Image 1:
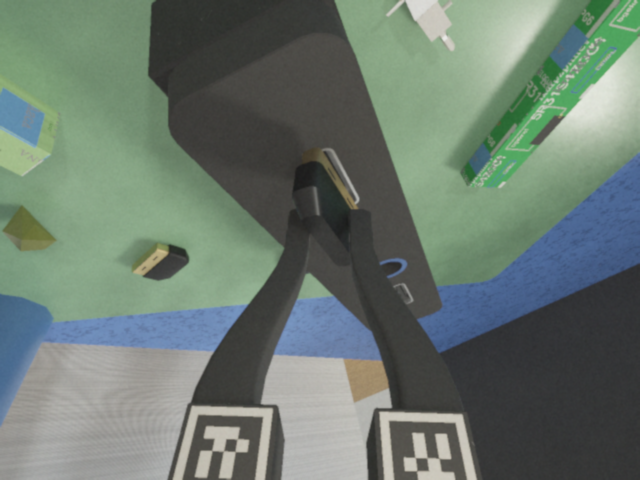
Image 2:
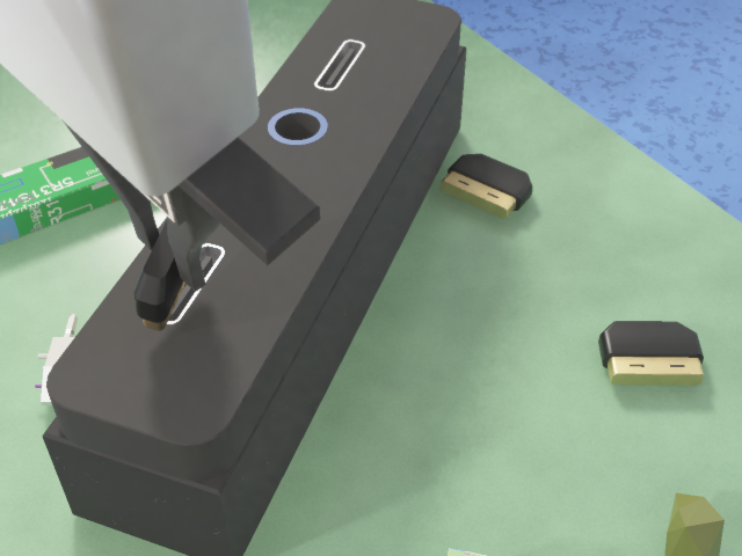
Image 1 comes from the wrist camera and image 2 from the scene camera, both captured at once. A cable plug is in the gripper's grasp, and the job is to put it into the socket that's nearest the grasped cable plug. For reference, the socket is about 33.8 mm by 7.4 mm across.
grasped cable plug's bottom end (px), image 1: (332,184)
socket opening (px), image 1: (336,181)
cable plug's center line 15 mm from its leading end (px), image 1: (331,216)
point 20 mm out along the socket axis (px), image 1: (349,224)
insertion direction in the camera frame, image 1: [-0.21, -0.82, 0.54]
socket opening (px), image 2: (189,282)
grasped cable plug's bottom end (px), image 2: (173,283)
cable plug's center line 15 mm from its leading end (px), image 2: (171,258)
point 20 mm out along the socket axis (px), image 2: (181,235)
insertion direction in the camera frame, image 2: [0.00, 0.70, 0.72]
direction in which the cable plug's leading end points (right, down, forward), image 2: [-0.13, 0.50, 0.86]
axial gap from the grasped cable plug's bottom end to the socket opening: 7.8 mm
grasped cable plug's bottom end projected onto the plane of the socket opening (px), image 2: (177,301)
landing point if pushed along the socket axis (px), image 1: (327,167)

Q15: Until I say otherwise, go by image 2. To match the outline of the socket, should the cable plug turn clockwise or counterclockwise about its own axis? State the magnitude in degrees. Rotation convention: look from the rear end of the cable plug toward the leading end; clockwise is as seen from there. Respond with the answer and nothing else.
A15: 5° clockwise

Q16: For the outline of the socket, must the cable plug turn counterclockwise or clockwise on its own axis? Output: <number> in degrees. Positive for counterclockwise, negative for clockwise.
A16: -5

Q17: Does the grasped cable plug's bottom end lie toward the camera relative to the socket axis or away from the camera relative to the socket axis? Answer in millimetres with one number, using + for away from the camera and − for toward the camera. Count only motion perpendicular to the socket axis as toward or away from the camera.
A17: -7.0

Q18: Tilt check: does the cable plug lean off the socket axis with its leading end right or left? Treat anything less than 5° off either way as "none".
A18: none

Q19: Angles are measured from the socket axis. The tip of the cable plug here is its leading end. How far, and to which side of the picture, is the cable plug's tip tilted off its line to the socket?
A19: 4° to the left

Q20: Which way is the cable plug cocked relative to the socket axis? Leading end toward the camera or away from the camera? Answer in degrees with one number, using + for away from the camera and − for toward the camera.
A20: 16

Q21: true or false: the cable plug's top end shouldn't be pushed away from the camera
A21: false

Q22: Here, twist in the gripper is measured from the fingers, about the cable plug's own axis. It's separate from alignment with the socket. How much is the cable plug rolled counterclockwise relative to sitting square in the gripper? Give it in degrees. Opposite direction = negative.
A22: 27

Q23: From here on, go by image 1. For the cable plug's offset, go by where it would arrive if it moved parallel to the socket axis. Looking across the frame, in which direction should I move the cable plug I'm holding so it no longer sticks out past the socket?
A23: To the right.

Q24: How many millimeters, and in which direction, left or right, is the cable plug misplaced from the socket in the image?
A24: 1.4 mm, left

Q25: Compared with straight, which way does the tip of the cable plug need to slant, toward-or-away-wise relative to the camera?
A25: Toward the camera

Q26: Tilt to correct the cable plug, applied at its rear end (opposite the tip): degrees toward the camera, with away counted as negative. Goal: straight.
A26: -9°
